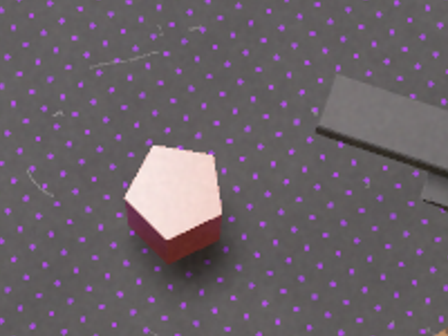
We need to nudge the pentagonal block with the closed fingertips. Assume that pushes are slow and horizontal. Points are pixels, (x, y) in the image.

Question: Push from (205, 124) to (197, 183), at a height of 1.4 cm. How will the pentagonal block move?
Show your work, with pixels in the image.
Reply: In the image, it goes mostly down.
The center of mass is at (176, 204).
The push's line passes right of the center of mass.
Pushing down, right of the center of mass, turns it clockwise.
Answer: It slides, and turns clockwise by about 10° (seen from above).
